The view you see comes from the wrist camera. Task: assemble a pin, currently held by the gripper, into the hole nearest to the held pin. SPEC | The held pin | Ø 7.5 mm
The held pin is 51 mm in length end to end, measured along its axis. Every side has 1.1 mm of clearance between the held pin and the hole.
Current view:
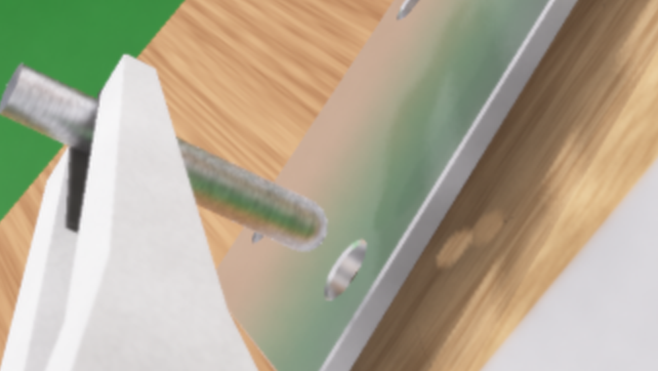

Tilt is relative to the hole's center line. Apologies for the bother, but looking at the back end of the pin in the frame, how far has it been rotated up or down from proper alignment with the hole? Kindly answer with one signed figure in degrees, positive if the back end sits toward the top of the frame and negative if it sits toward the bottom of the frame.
-11°

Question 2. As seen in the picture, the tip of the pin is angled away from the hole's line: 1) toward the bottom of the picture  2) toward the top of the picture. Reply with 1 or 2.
2

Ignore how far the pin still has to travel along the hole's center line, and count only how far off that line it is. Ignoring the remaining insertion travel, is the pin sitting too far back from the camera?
No.

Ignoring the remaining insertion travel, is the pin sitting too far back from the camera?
No.

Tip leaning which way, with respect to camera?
Away from the camera.

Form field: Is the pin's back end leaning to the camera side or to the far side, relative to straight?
The back end leans 13° to the camera side.

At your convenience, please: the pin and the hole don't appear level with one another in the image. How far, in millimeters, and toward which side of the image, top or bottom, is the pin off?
Toward the top, 2.2 mm

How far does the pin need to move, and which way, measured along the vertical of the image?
2.2 mm toward the bottom

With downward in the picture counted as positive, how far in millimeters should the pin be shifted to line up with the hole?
+2.2 mm
